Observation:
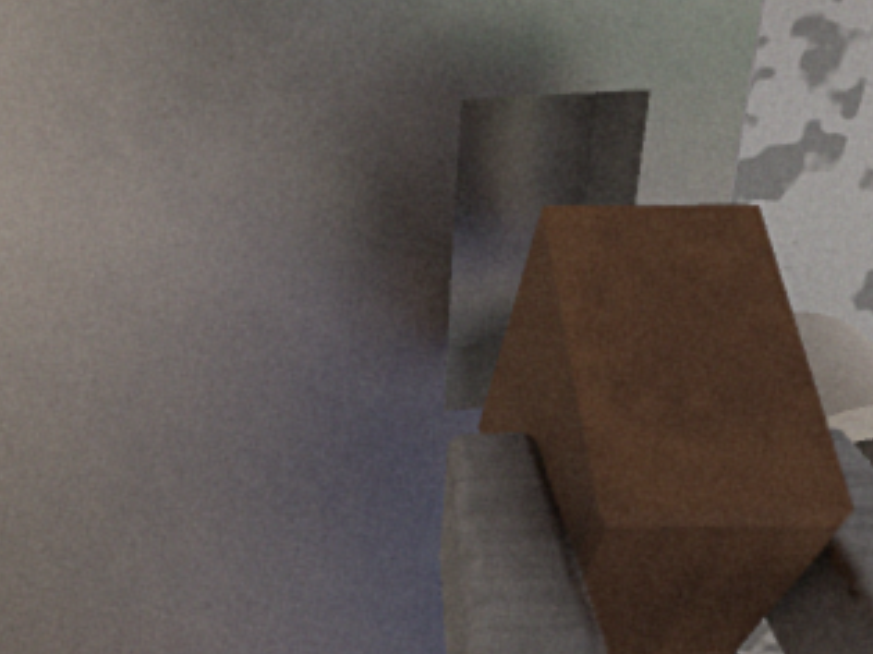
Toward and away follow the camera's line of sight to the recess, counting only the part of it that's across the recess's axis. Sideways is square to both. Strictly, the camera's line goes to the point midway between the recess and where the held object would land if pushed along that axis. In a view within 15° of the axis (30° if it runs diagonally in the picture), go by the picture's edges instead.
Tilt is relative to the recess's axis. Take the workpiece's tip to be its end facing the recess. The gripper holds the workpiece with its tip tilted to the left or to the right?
The tip is tilted to the right.
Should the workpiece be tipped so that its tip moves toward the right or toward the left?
Its tip should move toward the left.
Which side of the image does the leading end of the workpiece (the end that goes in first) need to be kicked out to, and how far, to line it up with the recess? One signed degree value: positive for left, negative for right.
18°
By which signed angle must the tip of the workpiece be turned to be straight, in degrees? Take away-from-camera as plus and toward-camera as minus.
+20°
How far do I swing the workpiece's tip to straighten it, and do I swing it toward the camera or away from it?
20°, away from the camera
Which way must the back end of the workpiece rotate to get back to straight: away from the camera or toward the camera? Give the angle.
Toward the camera, 20°
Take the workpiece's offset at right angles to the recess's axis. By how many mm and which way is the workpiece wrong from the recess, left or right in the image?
1 mm right
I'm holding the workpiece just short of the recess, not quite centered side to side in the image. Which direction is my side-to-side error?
Rightward.
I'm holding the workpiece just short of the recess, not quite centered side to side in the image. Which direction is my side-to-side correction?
Leftward.
